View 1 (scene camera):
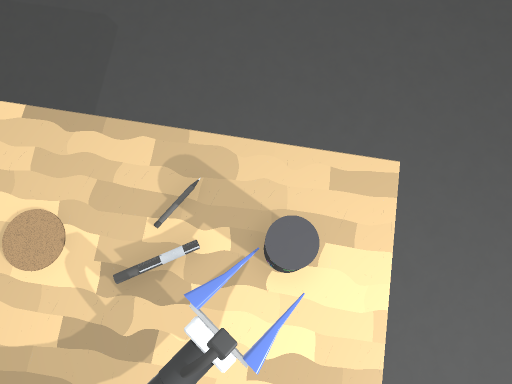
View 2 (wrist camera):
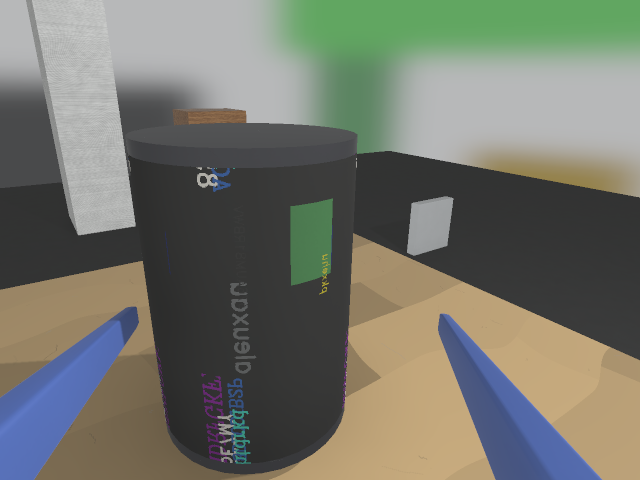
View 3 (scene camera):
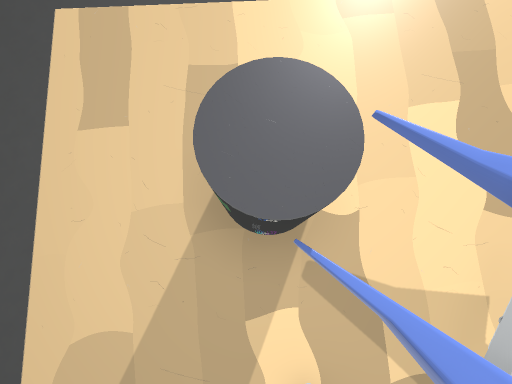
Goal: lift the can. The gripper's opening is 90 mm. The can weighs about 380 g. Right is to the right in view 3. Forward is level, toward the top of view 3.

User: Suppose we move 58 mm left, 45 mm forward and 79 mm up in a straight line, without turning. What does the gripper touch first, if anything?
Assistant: The can
